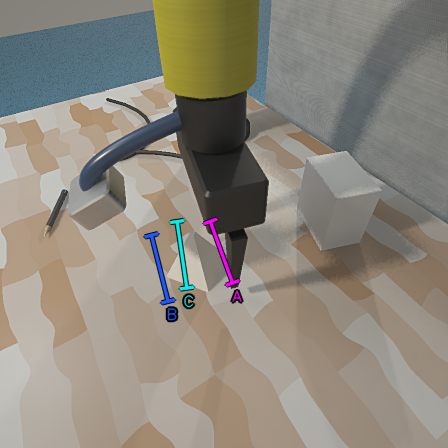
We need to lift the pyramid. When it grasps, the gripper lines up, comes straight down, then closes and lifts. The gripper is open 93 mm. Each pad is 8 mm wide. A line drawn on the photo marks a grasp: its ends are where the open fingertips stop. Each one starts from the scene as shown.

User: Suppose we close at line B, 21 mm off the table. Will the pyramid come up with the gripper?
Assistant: No

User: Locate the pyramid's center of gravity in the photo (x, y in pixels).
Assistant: (196, 257)

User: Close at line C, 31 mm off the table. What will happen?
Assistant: It slips out as the fingers close.
